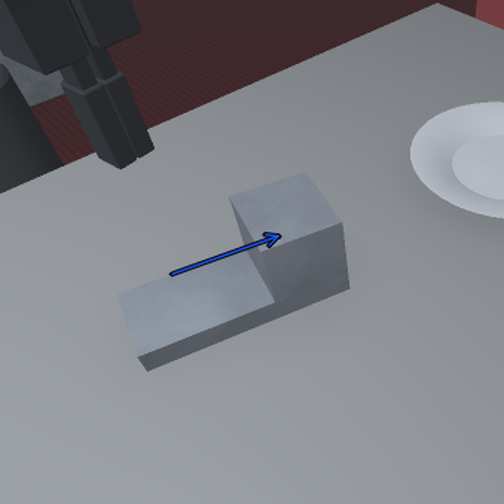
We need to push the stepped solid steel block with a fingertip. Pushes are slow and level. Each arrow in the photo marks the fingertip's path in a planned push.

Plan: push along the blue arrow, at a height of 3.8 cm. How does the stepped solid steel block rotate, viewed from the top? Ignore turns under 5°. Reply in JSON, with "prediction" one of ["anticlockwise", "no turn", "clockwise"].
{"prediction": "no turn"}

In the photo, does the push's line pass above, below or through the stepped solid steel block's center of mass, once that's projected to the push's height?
Through it

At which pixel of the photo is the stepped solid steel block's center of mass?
(264, 263)

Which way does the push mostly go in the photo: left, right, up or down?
right
